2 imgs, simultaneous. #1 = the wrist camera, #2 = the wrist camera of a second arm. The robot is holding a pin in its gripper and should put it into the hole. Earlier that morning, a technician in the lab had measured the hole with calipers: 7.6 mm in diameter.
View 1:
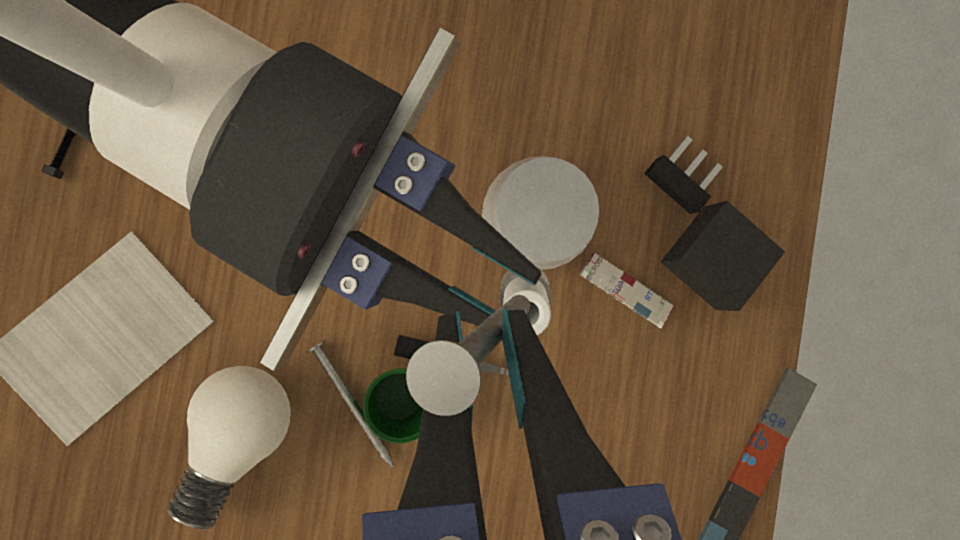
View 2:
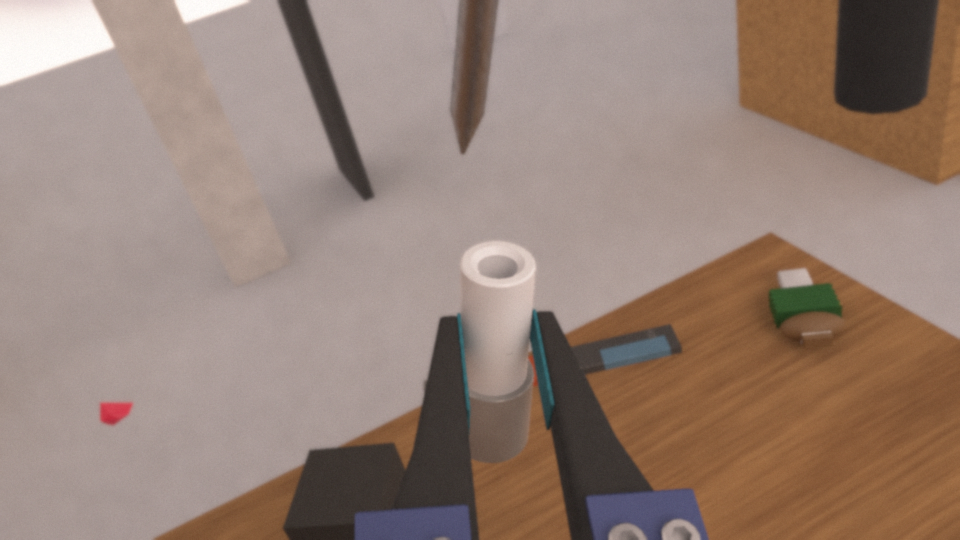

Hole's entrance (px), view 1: (526, 314)
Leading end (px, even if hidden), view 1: (524, 300)
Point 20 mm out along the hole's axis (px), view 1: (527, 329)
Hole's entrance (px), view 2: (497, 261)
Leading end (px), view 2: (462, 153)
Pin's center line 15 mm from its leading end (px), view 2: (471, 70)
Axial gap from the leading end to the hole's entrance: 26 mm
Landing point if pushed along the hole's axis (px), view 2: (461, 281)
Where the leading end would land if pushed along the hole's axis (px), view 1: (523, 284)
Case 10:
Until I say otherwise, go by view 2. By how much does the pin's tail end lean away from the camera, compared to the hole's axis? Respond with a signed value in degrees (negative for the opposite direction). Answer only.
-8.8
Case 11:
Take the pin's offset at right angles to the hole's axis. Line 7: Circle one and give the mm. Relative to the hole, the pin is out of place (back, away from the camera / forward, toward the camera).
Forward, toward the camera, 6 mm
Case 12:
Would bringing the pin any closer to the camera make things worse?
Yes
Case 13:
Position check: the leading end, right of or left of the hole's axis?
Left
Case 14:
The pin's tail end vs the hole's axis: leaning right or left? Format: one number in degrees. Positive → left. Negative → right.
-4.7
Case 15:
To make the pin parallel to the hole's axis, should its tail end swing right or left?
Left
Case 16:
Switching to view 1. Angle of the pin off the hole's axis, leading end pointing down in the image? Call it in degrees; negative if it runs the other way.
1.3
